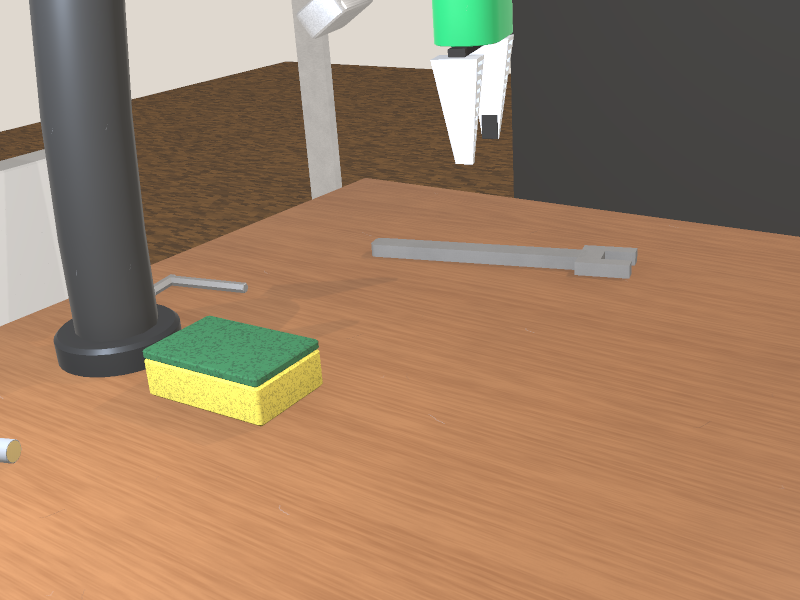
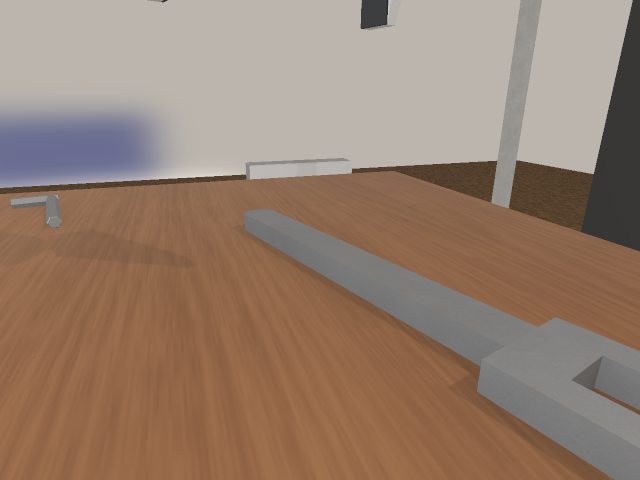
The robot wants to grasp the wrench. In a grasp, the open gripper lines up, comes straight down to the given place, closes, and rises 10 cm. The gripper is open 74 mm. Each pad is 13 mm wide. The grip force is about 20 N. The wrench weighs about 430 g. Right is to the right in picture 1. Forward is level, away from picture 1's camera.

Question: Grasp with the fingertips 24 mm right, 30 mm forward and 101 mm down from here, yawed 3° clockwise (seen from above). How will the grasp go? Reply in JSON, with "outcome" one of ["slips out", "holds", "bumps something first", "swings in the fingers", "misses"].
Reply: {"outcome": "holds"}
